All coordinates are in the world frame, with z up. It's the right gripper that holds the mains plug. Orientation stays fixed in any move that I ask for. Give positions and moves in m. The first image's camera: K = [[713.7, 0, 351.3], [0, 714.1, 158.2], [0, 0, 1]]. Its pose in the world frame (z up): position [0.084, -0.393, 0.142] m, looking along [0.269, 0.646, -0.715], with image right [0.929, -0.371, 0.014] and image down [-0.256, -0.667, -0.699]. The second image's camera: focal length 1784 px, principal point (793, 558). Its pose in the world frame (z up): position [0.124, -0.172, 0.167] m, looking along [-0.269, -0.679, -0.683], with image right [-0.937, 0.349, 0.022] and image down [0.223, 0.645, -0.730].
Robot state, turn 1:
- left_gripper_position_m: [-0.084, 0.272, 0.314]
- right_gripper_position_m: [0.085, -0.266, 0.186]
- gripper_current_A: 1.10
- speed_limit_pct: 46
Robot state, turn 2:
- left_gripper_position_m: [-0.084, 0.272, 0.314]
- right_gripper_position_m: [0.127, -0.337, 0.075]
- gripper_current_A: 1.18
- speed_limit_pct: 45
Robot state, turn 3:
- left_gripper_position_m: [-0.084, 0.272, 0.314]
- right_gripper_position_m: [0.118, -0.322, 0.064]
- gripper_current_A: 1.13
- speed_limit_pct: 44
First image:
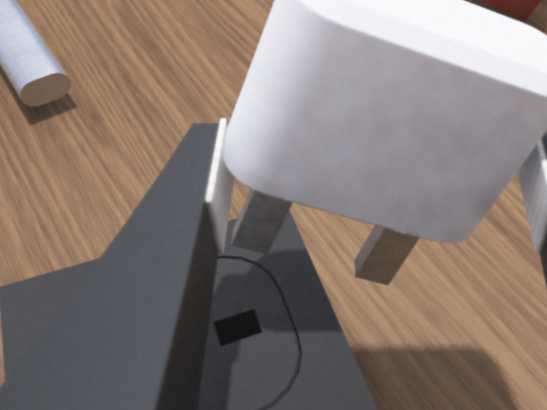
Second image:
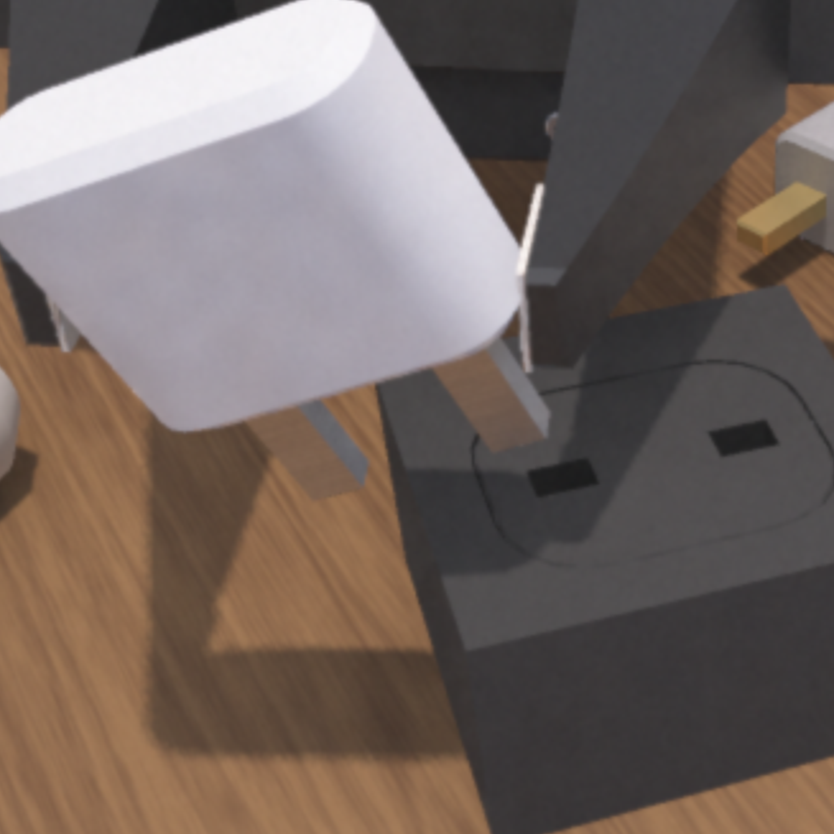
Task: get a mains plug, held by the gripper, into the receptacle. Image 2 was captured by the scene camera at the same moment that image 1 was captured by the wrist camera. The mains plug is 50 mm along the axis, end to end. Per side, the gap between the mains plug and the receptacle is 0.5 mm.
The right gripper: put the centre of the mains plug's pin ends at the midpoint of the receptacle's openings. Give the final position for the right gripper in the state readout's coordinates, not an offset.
[0.092, -0.325, 0.055]

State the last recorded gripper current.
1.13 A
